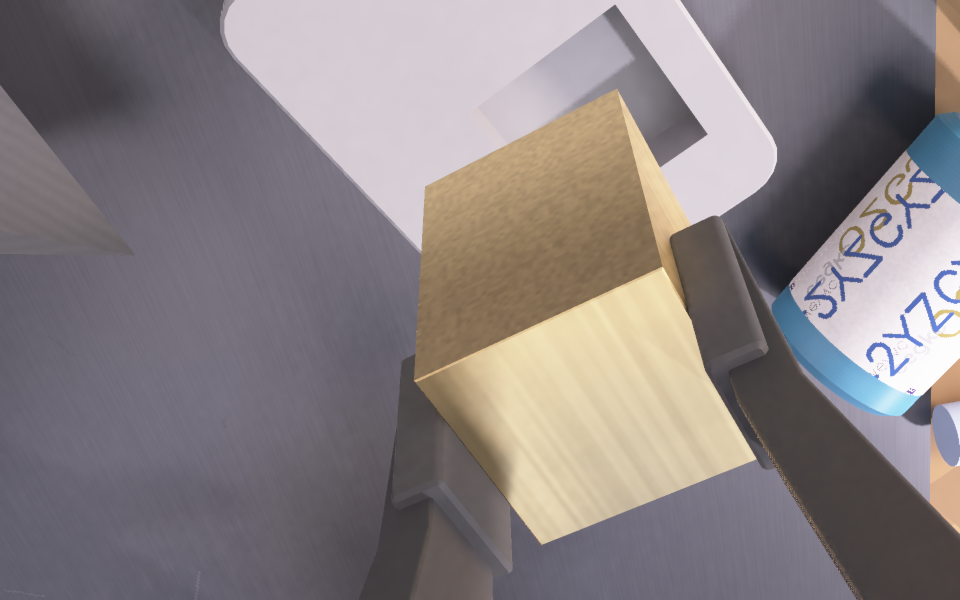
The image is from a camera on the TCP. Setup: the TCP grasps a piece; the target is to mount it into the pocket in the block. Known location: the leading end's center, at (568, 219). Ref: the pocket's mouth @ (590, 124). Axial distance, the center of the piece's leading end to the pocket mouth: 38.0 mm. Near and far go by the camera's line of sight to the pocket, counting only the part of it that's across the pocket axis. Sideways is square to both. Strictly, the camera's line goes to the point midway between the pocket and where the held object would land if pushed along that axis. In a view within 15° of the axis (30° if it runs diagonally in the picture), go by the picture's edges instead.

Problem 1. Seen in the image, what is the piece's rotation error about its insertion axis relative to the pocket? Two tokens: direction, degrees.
clockwise 7

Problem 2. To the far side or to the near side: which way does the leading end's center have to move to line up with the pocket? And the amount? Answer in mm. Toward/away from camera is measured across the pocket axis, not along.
7.6 mm to the far side

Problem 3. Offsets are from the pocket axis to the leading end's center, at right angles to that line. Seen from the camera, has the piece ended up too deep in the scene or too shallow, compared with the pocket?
Too shallow

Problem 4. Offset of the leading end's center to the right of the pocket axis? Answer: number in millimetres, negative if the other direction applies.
-8.1

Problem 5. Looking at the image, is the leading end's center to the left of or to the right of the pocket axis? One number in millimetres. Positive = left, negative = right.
+8.1

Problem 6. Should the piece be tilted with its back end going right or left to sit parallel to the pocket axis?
right

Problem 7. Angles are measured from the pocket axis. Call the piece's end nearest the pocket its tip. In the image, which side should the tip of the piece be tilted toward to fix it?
Left

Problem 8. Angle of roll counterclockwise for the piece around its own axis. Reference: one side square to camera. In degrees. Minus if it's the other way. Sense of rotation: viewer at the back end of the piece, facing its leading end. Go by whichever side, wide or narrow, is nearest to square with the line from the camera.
+20

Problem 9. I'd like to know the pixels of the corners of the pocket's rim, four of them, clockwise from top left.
(468, 113), (615, 4), (707, 134), (567, 231)

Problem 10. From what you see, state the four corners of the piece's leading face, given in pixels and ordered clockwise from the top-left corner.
(424, 186), (616, 87), (705, 251), (525, 333)

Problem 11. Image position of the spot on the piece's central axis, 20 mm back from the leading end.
(580, 305)

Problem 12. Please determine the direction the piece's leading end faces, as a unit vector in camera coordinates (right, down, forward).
[-0.01, -0.57, 0.82]

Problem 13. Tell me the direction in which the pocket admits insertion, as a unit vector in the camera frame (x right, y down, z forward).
[-0.11, -0.55, 0.83]

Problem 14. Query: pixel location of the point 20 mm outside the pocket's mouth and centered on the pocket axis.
(614, 180)

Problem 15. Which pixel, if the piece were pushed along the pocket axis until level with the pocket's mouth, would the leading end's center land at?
(528, 104)

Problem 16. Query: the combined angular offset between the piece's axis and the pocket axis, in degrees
6
